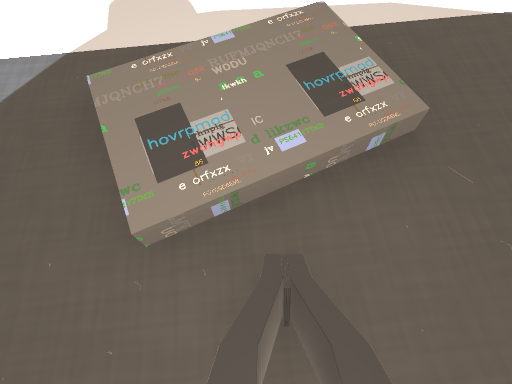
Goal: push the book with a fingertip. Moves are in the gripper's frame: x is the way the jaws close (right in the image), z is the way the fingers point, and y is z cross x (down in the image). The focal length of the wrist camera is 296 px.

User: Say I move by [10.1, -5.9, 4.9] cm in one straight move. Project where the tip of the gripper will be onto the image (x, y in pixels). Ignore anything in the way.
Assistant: [446, 140]

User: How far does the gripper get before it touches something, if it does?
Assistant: All the way

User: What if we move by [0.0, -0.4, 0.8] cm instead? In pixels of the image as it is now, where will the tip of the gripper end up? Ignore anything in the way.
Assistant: [282, 256]

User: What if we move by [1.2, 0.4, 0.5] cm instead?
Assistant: [303, 272]

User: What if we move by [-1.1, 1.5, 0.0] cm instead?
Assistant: [262, 294]
